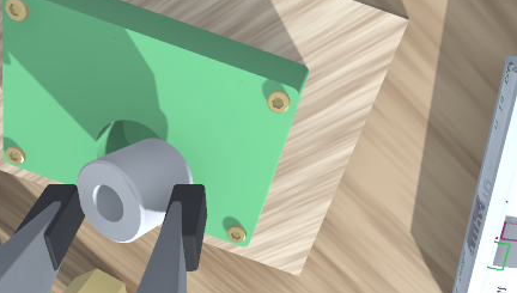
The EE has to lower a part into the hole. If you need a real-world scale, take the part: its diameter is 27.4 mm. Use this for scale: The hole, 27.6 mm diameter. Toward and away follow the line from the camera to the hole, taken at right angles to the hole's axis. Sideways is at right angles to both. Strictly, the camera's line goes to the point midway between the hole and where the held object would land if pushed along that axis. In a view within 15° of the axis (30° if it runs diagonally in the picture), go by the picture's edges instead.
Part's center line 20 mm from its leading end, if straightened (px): [137, 206]
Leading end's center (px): [160, 176]
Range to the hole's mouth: 18.5 cm
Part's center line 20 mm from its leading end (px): [119, 197]
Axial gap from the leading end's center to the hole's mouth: 4 mm
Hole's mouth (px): [132, 157]
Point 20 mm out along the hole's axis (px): [106, 183]
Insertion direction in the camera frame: [0.19, -0.51, 0.84]
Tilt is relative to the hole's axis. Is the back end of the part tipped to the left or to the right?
left
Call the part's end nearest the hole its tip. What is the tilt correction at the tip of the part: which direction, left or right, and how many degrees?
Left, 16°
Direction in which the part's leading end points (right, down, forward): [0.48, -0.38, 0.79]
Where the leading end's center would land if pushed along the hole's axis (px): [165, 170]
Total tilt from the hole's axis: 18°
